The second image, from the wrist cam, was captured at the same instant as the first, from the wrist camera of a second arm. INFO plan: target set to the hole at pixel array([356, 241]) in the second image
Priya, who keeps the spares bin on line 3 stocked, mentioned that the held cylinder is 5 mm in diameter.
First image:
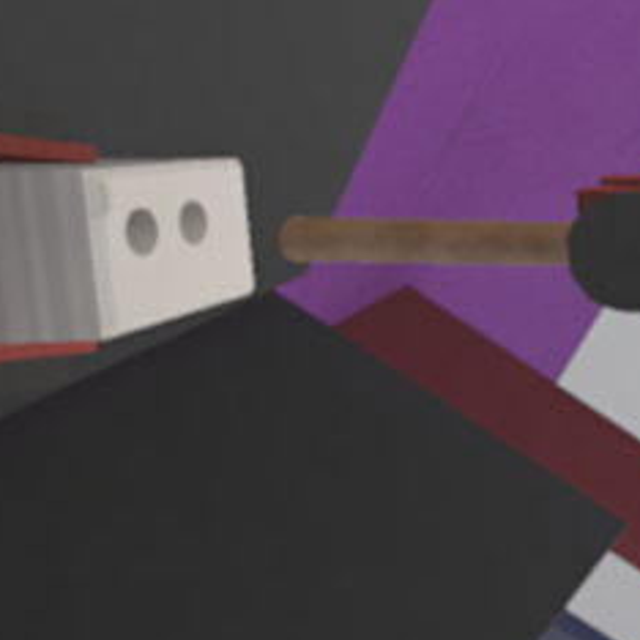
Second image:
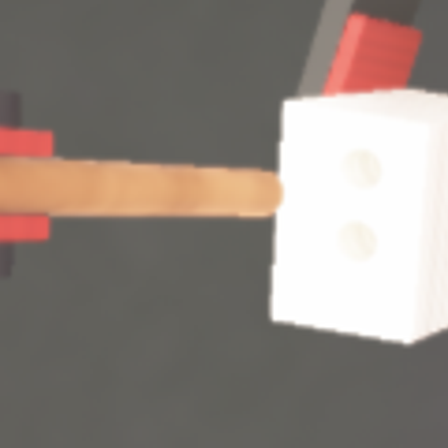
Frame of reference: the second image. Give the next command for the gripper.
Tilt the held cylinder's back end 10° toward the bottom of the picture and 3° further from the camera, pivoting on its leading end. Move the held cylinder 8 mm toward the bottom of the picture and 2 mm further from the camera. Then guide it straight in.
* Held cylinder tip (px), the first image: (295, 238)
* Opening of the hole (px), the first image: (193, 222)
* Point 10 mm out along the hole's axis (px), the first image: (287, 221)
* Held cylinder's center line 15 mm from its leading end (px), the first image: (428, 241)
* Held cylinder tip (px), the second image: (263, 193)
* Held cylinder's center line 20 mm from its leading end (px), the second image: (109, 188)
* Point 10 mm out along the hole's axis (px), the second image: (298, 257)
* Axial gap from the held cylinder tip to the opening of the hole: 15 mm
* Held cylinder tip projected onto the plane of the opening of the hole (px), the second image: (351, 175)
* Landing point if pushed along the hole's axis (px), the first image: (149, 241)
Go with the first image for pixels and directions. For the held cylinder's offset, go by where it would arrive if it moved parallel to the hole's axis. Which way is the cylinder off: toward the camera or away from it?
Toward the camera, 8 mm.
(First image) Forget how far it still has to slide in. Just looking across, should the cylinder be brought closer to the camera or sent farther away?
farther away
